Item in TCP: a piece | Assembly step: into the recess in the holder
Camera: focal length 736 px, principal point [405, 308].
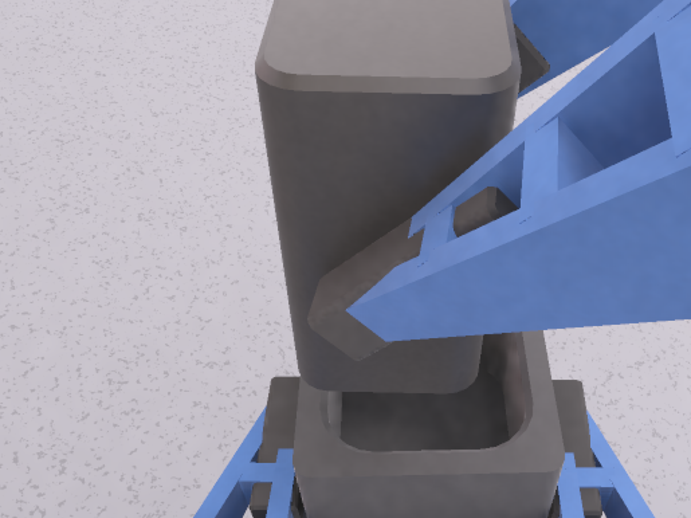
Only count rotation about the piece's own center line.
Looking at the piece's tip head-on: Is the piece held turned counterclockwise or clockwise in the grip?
clockwise

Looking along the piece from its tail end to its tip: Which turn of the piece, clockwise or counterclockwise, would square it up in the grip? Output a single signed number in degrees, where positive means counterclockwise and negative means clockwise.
-8

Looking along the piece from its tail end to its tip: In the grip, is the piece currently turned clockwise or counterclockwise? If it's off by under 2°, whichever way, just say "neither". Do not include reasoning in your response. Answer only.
counterclockwise

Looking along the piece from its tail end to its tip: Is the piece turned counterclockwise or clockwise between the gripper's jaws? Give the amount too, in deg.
8° counterclockwise
